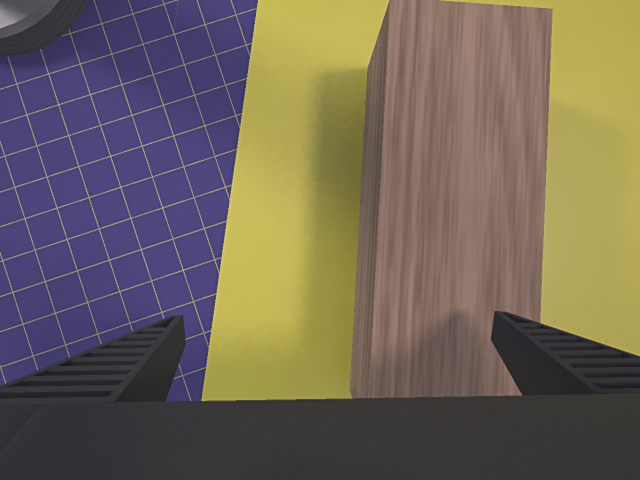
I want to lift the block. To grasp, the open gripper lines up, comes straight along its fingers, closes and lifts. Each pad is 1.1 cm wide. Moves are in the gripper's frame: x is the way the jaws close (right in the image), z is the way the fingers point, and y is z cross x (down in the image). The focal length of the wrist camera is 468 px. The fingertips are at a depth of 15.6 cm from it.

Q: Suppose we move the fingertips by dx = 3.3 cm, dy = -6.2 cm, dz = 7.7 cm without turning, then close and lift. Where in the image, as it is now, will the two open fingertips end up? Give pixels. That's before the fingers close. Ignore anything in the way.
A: (289, 121) and (516, 122)

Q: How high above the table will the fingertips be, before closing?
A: 3.3 cm

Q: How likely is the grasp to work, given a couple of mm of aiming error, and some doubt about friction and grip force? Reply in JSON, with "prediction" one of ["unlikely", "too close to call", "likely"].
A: {"prediction": "likely"}

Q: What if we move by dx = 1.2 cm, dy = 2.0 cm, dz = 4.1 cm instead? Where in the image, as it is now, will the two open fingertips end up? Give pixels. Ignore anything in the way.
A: (240, 324) and (478, 321)

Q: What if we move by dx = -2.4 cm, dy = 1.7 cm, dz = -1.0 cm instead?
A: (107, 392) and (426, 387)

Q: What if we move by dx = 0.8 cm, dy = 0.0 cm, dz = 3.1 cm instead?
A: (225, 291) and (484, 288)
